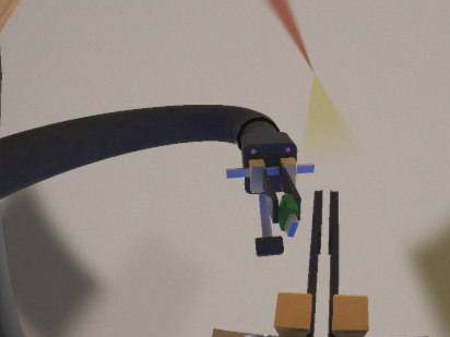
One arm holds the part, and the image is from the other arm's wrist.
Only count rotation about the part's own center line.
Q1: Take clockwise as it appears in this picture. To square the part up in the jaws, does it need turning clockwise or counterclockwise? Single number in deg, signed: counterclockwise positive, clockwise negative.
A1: 19

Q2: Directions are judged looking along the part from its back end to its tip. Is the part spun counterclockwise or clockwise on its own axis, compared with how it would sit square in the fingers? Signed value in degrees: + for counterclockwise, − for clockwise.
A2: 19
